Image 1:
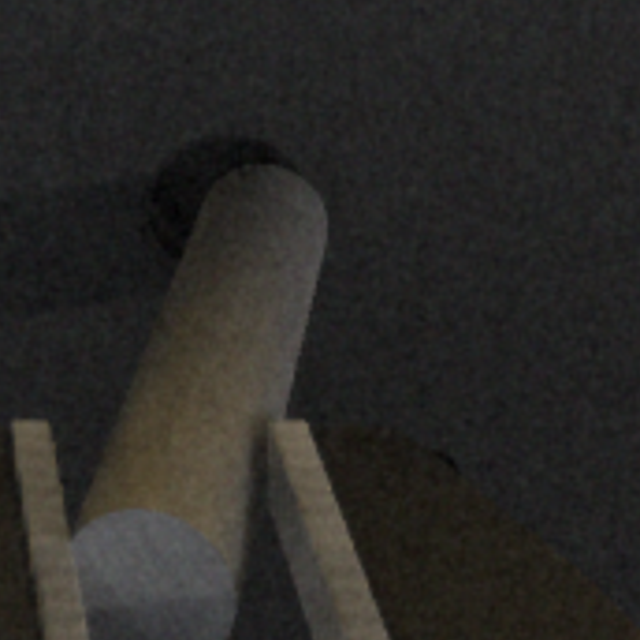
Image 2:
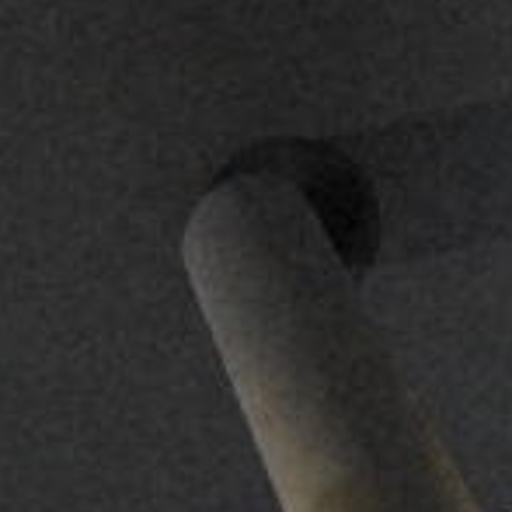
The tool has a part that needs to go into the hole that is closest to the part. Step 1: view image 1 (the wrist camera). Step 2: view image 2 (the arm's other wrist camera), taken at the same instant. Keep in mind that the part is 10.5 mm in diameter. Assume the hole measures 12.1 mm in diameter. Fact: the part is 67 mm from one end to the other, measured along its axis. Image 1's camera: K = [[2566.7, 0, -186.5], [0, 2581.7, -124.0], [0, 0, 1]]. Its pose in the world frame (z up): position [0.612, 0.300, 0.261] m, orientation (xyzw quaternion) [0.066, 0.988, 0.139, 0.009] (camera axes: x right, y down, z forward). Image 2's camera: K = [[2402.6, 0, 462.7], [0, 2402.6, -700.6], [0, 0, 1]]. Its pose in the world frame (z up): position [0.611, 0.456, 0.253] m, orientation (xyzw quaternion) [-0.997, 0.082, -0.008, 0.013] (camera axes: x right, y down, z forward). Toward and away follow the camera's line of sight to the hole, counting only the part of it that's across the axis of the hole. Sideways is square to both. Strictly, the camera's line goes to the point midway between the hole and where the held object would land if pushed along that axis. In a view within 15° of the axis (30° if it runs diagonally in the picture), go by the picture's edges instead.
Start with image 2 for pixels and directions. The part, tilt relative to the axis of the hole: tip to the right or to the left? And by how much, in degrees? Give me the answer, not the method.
Left, 16.2°
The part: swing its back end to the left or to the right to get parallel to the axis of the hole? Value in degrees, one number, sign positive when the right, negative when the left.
-16.2
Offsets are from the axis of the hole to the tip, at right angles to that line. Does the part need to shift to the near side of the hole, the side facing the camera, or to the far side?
near
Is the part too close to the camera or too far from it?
Too far
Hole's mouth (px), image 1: (223, 213)
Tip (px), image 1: (263, 224)
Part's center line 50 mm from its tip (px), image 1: (184, 473)
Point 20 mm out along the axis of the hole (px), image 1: (263, 318)
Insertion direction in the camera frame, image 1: [0.00, -0.28, 0.96]
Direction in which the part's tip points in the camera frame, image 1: [0.27, -0.19, 0.94]
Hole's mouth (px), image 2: (290, 227)
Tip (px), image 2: (250, 240)
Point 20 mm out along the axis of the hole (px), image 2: (273, 329)
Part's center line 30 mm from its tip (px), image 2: (340, 431)
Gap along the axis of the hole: 2.5 mm
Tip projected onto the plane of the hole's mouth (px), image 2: (252, 228)
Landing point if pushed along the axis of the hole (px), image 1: (258, 212)
